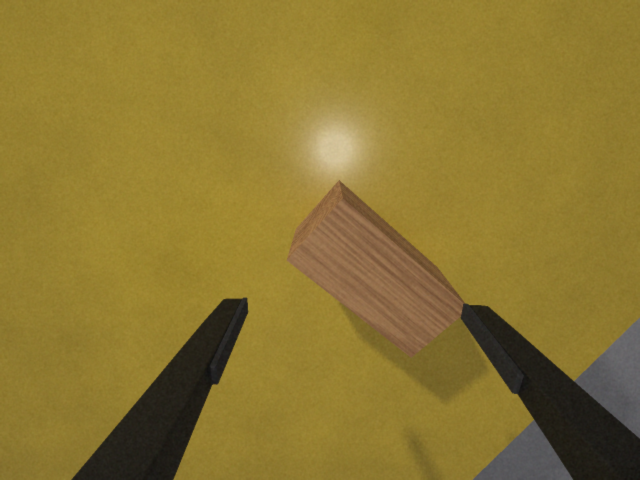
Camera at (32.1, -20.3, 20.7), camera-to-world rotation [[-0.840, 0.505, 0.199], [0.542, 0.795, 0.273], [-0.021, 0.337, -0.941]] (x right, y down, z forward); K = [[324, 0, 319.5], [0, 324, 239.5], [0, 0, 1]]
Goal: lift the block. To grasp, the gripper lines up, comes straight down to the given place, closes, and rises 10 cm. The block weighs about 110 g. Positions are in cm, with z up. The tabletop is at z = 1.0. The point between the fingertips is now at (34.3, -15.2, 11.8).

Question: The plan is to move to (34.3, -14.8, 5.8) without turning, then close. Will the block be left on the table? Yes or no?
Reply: Yes

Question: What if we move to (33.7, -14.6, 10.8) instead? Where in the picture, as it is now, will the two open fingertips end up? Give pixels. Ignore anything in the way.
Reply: (277, 295) and (471, 300)

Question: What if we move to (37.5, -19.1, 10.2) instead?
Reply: (118, 241) and (310, 246)

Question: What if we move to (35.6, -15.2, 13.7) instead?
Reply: (193, 364) and (443, 371)
